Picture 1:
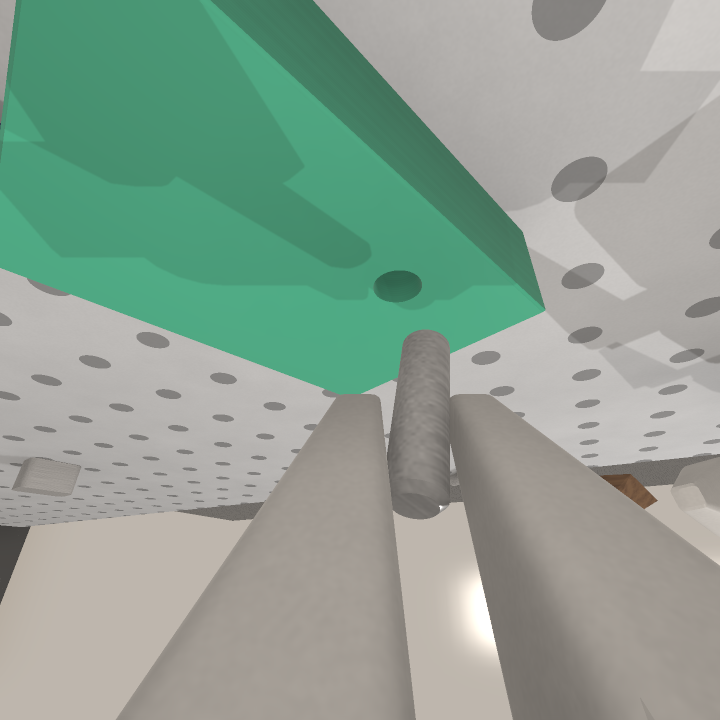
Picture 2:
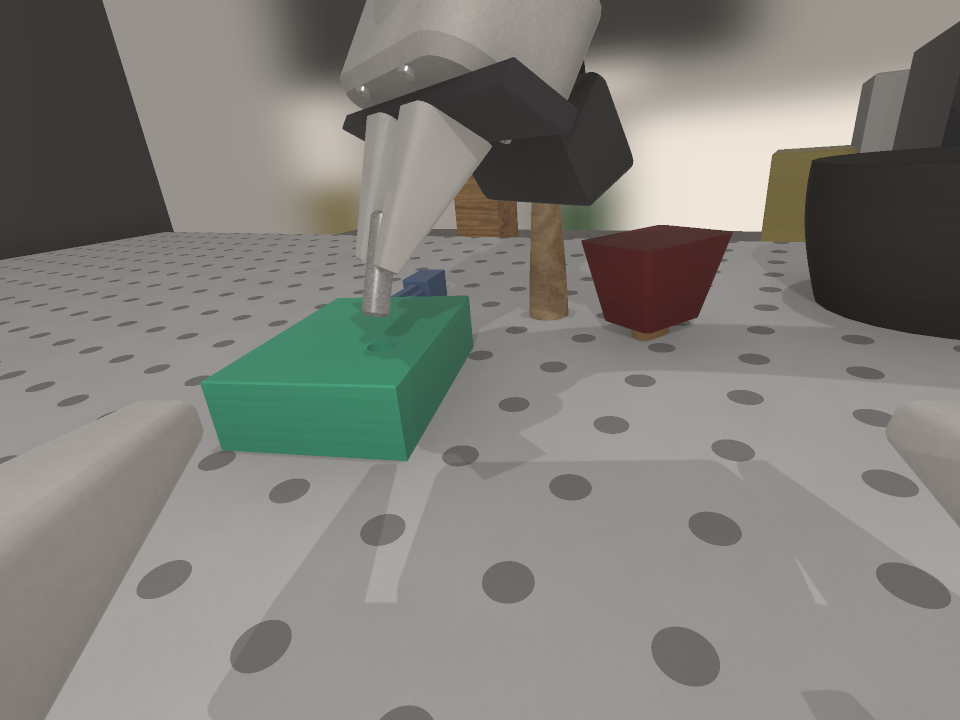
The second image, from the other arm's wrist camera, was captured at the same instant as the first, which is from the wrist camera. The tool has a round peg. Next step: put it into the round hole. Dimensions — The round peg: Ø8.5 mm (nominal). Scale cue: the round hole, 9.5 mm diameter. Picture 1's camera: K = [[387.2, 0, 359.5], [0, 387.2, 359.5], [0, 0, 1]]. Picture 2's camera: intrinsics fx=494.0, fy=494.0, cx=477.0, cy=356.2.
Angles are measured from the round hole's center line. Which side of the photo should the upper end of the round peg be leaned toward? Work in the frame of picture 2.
The left.
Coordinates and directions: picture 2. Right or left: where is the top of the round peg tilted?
right
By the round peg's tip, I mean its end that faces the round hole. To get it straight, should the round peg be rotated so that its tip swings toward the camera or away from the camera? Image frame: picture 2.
Away from the camera
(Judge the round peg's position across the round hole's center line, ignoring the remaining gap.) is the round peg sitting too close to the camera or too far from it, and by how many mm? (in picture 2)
too close to the camera, 5.2 mm
